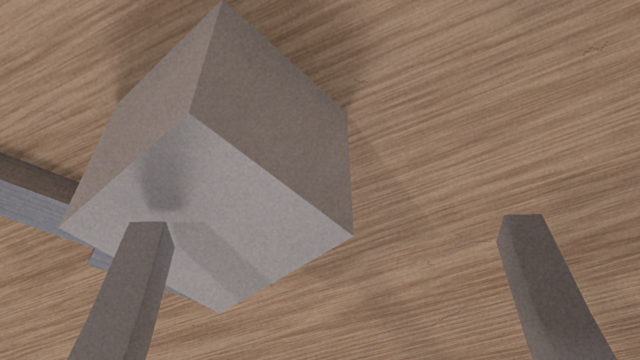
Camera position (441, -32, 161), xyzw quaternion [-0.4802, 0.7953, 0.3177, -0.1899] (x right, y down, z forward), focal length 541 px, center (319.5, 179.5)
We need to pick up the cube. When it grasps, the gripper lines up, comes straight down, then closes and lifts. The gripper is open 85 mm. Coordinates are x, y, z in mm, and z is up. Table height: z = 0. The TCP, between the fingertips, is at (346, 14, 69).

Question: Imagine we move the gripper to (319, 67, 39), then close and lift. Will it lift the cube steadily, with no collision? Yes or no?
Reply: No
